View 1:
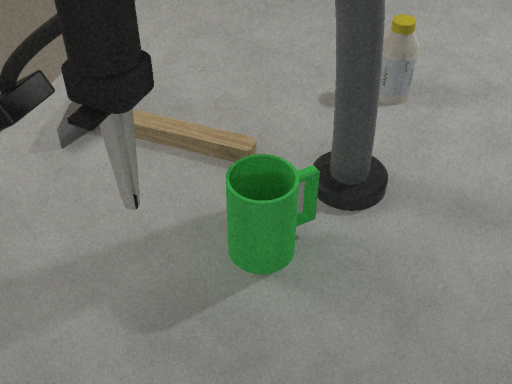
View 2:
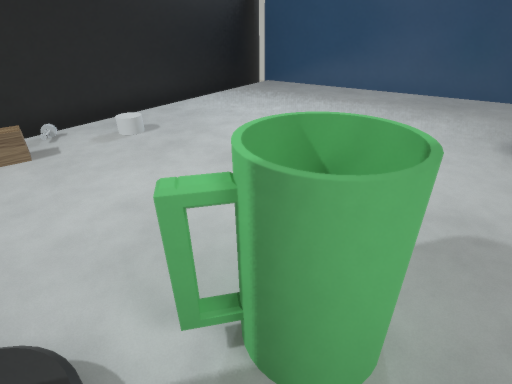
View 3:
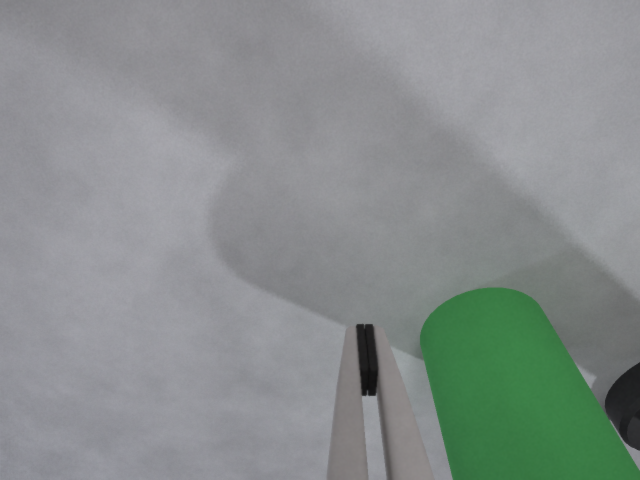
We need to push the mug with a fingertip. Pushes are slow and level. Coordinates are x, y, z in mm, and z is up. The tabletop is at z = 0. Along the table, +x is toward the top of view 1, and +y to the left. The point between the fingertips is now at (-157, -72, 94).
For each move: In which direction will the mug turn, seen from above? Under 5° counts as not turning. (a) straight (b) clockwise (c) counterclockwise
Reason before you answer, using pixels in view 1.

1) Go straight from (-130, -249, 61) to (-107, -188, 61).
Center of mass: (267, 216)
Path: (316, 211) to (256, 196)
Looking along the push, its line passes 10 mm right of the center of mass.
Pushing on the right turns it counterclockwise.
Answer: c
